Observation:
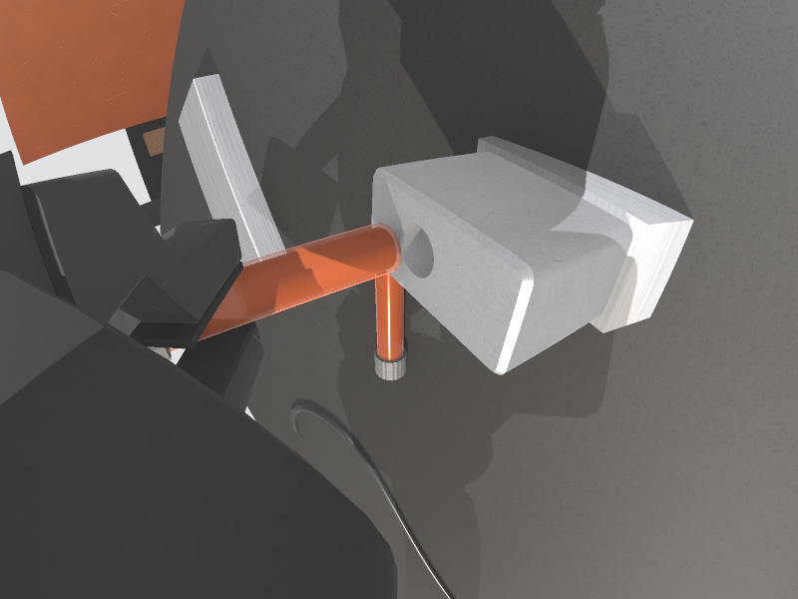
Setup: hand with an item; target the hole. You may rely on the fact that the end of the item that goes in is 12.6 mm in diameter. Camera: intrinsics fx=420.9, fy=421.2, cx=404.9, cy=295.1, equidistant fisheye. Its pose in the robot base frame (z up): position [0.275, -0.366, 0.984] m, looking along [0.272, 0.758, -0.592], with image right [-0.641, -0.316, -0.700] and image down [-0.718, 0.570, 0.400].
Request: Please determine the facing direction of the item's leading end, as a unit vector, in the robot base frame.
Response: [-0.18, -0.08, -0.98]

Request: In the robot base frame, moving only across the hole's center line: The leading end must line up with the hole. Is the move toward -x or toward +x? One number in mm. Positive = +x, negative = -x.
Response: -7

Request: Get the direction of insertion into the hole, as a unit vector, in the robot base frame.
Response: [-0.19, -0.07, -0.98]

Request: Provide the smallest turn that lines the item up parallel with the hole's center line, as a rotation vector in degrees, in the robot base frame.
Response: [1, 1, 0]

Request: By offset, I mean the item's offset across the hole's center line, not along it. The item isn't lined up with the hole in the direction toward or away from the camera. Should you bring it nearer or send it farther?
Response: Nearer

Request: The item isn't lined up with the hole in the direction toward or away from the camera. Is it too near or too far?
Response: Too far

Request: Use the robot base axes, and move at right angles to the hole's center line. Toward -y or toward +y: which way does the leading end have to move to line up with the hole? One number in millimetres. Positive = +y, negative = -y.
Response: -6

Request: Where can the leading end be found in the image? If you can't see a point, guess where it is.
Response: [388, 246]

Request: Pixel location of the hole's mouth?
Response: [416, 250]

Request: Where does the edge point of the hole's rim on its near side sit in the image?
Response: [431, 246]

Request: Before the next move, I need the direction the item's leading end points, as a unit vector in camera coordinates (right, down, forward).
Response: [0.83, -0.31, 0.47]

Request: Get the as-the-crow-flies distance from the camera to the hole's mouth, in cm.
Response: 9.7 cm

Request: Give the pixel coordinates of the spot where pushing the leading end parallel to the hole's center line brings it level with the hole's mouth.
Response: [395, 244]
